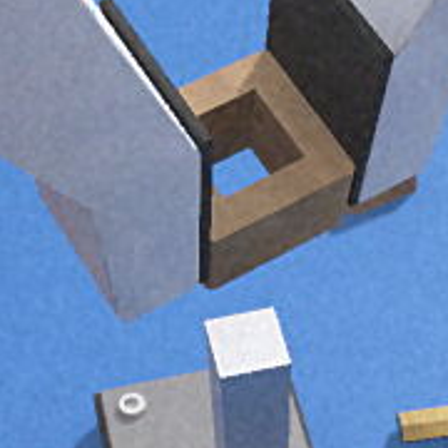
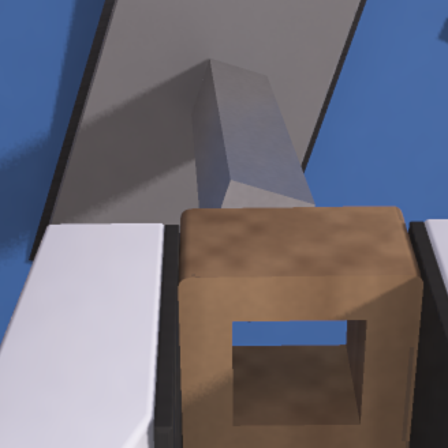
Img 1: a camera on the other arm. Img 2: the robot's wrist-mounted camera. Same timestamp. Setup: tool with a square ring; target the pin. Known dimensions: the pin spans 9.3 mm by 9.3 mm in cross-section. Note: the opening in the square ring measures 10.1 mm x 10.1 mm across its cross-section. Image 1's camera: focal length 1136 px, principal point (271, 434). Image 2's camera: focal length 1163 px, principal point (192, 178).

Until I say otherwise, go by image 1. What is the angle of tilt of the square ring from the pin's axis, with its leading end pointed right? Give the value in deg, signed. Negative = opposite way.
-4
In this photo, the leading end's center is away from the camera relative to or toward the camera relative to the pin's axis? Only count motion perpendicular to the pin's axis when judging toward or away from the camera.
away
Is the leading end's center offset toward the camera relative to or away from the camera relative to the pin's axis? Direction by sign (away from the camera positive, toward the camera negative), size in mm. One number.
2.9
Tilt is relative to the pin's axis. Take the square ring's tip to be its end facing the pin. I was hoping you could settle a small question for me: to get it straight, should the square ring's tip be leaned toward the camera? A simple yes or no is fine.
Yes
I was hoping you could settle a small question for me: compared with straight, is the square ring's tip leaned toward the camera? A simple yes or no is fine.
No
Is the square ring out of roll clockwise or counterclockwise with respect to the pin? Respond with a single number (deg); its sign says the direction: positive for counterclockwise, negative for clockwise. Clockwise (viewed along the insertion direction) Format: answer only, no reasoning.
19
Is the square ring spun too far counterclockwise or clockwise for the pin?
Counterclockwise
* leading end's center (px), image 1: (235, 198)
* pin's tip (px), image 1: (247, 341)
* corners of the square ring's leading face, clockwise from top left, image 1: (126, 173), (260, 109), (345, 223), (208, 294)
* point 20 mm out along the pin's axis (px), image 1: (243, 238)
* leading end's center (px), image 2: (288, 297)
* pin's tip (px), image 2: (258, 232)
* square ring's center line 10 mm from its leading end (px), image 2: (297, 370)
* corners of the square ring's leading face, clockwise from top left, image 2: (180, 207), (402, 203), (389, 380), (185, 382)
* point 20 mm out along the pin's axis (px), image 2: (276, 311)
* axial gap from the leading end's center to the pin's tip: 23.5 mm
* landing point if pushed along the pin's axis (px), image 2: (266, 206)
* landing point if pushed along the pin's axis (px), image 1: (240, 324)
